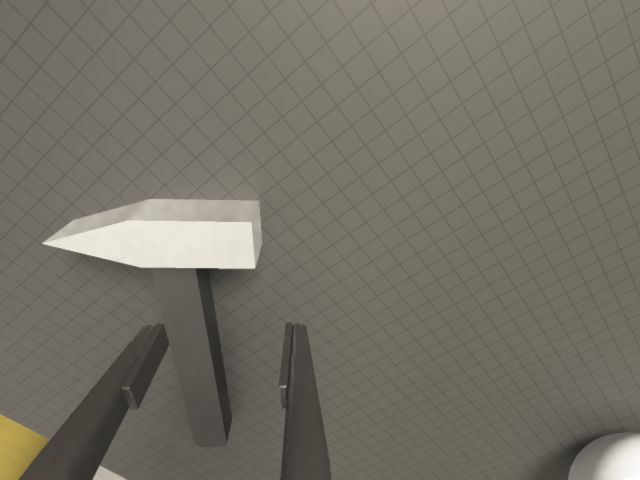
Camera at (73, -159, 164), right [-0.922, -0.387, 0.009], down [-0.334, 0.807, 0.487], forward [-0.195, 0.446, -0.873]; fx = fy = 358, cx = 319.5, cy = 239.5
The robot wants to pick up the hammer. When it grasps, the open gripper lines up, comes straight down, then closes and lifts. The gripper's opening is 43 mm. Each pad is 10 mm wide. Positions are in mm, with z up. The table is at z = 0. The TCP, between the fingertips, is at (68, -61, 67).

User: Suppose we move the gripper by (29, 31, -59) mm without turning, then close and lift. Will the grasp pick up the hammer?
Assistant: Yes.

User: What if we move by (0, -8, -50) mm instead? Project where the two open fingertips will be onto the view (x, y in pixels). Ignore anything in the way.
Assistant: (209, 245) and (300, 244)

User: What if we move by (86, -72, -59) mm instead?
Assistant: (29, 16) and (146, 16)

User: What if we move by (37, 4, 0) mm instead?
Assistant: (58, 311) and (183, 310)

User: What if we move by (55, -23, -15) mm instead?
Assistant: (33, 210) and (161, 209)
